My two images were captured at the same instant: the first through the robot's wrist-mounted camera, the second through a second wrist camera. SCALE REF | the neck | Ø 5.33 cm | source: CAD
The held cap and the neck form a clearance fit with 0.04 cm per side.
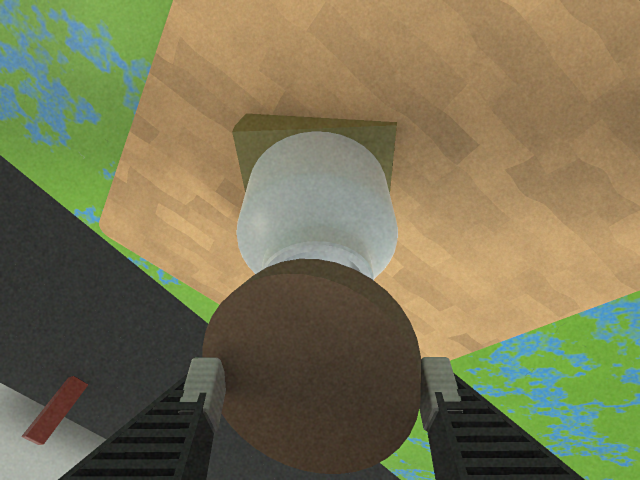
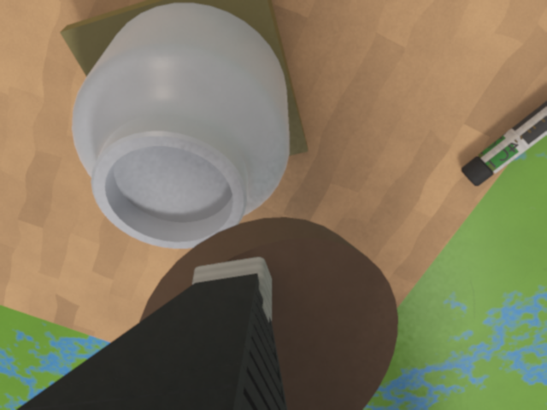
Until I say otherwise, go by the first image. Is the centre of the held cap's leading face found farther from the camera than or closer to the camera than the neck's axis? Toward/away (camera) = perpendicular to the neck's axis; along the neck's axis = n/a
Closer
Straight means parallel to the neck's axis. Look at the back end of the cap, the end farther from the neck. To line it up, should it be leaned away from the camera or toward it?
Away
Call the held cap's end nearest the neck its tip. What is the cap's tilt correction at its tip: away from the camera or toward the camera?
The tip needs 26° toward the camera.
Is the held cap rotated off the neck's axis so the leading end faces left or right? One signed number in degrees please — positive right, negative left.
15
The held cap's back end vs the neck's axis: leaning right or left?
Left
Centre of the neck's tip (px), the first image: [317, 285]
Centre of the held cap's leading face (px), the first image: [316, 354]
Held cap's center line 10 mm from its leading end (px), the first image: [306, 375]
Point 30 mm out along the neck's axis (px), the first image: [316, 340]
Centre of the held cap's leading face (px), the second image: [263, 331]
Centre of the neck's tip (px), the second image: [169, 198]
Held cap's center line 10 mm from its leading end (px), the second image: [278, 358]
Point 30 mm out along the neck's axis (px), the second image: [152, 265]
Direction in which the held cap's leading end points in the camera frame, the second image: [-0.36, -0.32, 0.88]
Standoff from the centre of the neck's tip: 5.7 cm
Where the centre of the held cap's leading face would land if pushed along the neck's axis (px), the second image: [265, 181]
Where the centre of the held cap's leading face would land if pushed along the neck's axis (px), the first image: [317, 229]
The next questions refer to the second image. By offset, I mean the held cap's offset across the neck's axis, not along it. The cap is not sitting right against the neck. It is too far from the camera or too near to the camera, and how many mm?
Too near to the camera, by 14 mm.
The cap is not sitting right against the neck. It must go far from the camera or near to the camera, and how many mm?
Far from the camera, by 14 mm.
